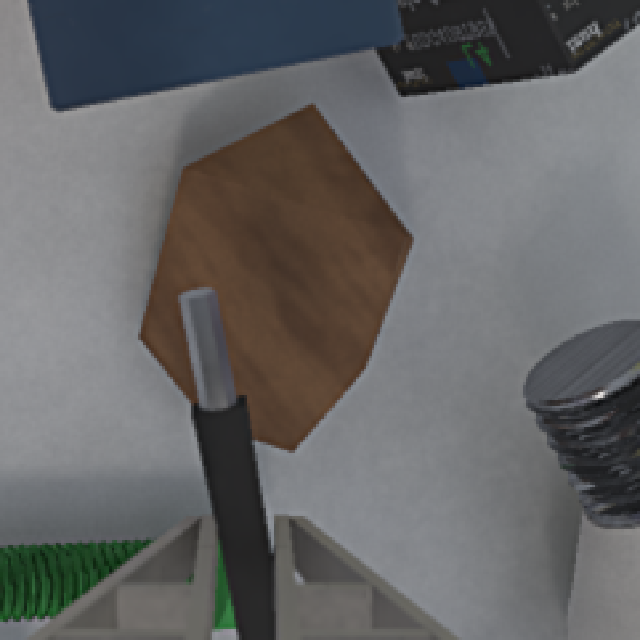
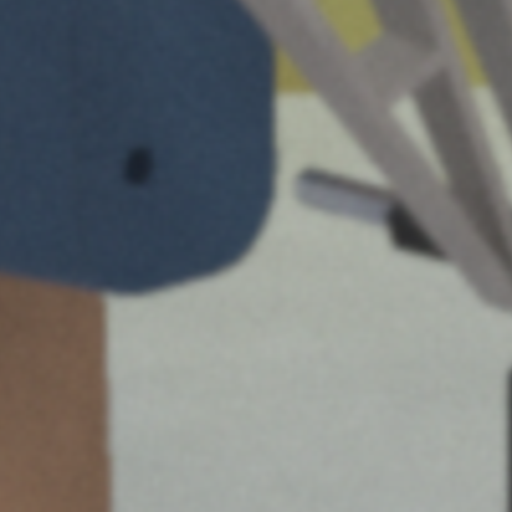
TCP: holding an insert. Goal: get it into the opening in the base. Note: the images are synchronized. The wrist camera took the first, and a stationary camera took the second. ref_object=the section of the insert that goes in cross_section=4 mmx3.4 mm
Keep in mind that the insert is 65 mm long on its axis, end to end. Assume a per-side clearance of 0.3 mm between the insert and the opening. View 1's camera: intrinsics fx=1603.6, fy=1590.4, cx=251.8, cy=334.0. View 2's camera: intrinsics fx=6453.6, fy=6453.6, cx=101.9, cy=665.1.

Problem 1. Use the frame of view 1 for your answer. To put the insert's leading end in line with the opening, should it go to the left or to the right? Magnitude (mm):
Left, 0.8 mm
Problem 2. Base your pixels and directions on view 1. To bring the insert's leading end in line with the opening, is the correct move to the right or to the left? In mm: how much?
Left, 0.8 mm
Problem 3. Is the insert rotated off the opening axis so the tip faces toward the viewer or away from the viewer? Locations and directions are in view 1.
Toward
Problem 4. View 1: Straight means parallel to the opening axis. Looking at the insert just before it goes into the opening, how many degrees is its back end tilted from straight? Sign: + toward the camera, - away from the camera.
-5°
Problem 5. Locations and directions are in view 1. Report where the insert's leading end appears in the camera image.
(197, 292)
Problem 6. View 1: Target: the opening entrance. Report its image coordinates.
(147, 94)
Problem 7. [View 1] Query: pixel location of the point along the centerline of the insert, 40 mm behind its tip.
(263, 634)
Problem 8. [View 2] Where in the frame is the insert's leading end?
(305, 185)
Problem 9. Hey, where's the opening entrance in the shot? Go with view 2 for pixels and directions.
(139, 168)
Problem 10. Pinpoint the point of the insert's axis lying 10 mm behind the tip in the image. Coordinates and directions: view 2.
(385, 208)
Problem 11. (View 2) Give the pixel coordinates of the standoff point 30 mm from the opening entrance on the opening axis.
(370, 208)
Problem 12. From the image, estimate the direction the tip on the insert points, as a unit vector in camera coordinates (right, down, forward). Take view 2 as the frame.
[-0.74, -0.26, 0.62]
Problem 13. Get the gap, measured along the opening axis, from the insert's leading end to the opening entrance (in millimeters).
21.4 mm
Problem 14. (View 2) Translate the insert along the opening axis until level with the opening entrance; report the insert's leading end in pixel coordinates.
(142, 158)
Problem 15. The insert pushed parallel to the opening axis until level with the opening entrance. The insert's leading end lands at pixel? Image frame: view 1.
(155, 92)
